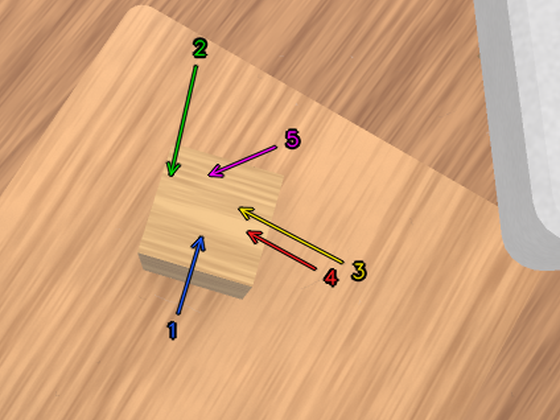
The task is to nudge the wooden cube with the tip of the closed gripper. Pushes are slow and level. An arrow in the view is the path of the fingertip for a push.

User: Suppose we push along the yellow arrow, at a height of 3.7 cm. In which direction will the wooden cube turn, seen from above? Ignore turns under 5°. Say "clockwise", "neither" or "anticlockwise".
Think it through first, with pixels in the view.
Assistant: The push goes from (342, 262) to (240, 209).
In the view, it goes mostly left.
The center of mass is at (209, 225).
The push's line passes above the center of mass.
Pushing left, above the center of mass, turns it counterclockwise.
Answer: anticlockwise
